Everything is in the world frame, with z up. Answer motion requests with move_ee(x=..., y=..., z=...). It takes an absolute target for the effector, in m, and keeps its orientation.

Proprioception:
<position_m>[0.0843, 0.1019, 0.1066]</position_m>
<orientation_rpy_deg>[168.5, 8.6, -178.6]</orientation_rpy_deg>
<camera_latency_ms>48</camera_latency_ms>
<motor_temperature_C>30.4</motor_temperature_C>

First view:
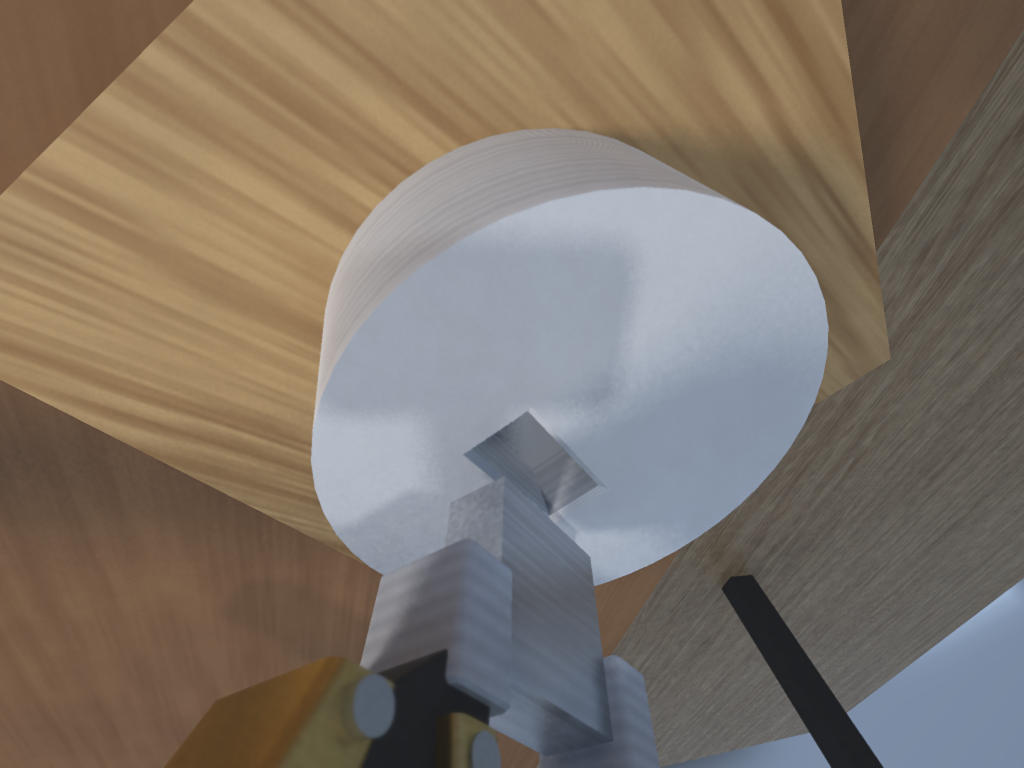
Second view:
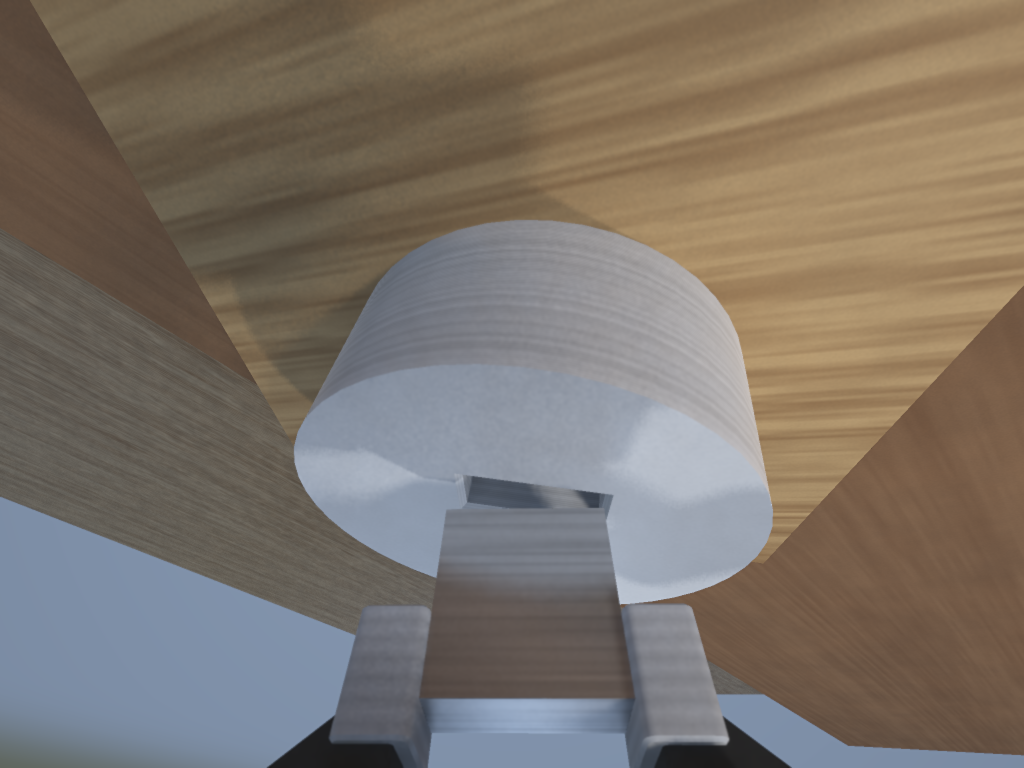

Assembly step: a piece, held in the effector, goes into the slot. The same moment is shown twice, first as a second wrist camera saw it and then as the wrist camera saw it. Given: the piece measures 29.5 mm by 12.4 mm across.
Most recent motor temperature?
30.4 C

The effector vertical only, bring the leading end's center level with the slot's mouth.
move_ee(x=0.0843, y=0.1019, z=0.0968)
